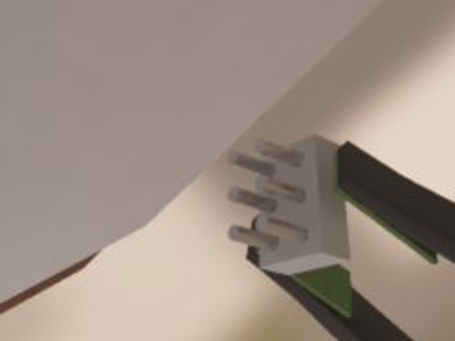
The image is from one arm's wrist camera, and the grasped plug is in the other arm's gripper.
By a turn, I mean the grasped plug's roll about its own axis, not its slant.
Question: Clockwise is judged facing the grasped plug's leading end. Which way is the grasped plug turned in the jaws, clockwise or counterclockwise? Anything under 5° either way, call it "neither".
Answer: Clockwise
